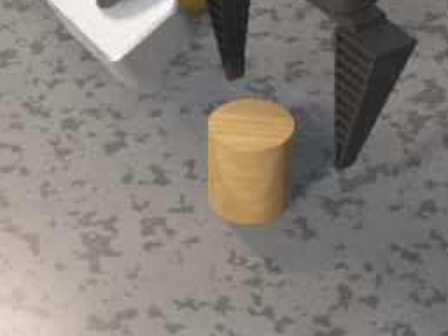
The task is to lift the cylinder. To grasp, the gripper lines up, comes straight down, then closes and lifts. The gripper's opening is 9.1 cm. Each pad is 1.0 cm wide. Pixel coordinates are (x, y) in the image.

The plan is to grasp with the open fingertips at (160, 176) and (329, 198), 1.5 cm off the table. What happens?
It's held firmly, and lifts cleanly.
